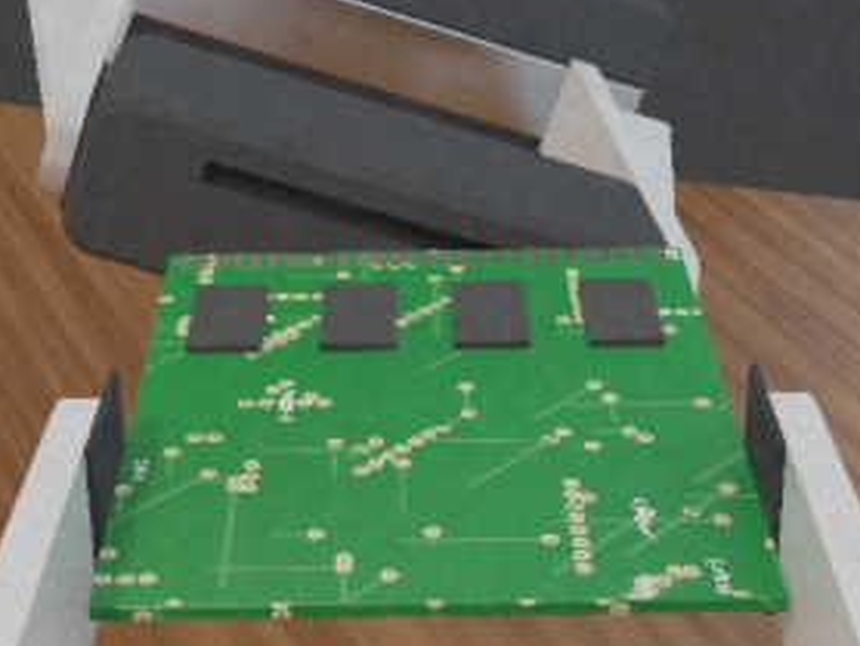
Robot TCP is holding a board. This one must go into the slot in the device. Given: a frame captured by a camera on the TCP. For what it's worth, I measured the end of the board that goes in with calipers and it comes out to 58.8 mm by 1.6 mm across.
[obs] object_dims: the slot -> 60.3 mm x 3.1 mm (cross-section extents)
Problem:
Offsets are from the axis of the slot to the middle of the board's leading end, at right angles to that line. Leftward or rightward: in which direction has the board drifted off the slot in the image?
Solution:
Leftward
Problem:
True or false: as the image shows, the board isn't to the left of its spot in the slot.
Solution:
False
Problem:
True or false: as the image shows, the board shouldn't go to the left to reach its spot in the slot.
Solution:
True
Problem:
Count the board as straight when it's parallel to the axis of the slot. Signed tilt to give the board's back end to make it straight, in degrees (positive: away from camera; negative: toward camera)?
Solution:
-6°
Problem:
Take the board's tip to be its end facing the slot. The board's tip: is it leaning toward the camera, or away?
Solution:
toward
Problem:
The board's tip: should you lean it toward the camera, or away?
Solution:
away
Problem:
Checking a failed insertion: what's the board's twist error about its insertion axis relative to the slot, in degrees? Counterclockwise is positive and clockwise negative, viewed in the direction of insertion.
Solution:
19°
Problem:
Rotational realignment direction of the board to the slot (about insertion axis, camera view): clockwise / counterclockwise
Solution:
clockwise
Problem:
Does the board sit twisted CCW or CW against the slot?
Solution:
It sits twisted 19° CCW.
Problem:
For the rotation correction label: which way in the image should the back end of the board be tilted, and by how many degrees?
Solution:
Right, 3°
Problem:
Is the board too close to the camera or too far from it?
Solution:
Too close
